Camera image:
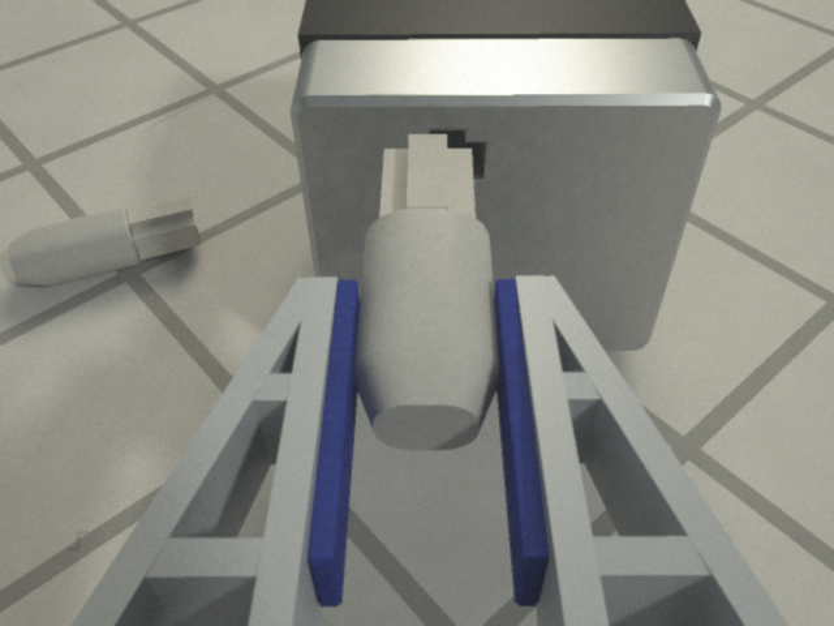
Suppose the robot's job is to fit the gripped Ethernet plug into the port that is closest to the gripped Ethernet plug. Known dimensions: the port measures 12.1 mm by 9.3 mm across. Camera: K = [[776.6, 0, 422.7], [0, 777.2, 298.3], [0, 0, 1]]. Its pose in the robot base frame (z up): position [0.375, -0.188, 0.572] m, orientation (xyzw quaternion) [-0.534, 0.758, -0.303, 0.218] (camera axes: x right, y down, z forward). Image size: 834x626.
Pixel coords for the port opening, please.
(446, 161)
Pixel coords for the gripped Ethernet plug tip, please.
(428, 167)
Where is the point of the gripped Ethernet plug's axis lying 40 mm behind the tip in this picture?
(426, 411)
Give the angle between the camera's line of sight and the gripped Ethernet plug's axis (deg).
37°
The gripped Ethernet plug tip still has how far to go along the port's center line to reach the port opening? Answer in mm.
14.1 mm
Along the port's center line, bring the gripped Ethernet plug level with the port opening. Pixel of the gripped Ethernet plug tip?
(427, 110)
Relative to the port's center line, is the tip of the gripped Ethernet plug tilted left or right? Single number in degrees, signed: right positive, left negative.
0
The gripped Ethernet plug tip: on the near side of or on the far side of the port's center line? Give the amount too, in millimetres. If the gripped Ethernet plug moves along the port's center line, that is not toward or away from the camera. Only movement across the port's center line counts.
near side, 9.3 mm
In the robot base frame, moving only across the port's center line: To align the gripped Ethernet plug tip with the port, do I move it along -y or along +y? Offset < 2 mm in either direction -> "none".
-y
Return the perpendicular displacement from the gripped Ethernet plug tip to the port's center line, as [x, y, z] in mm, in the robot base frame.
[-1.0, -2.8, -9.2]
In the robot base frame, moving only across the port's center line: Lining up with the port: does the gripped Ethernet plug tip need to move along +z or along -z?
-z
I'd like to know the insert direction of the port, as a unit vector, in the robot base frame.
[0.94, -0.34, 0.00]
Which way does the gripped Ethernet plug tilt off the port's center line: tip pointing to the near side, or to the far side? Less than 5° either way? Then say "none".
none
